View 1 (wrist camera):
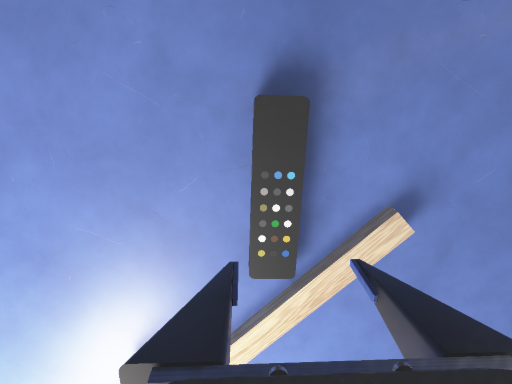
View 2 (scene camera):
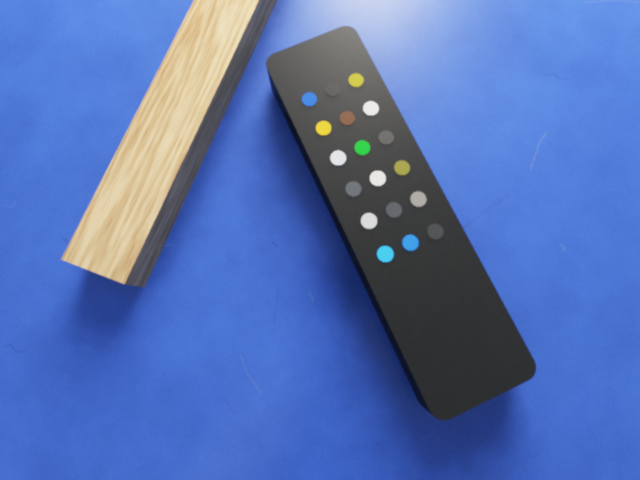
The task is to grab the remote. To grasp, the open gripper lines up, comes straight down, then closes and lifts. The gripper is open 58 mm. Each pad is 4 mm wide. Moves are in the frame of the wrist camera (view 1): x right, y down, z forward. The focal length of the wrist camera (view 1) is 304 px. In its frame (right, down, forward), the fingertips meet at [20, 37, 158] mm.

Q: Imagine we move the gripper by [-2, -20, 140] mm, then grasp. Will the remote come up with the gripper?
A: Yes

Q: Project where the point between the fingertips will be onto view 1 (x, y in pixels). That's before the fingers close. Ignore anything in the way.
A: [274, 209]

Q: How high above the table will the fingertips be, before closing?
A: 9 mm

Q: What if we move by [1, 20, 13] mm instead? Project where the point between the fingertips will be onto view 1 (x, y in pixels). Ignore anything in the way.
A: [294, 294]

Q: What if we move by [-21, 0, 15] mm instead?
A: [254, 257]

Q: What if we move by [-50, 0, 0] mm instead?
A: [198, 263]

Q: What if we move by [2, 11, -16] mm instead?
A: [302, 294]
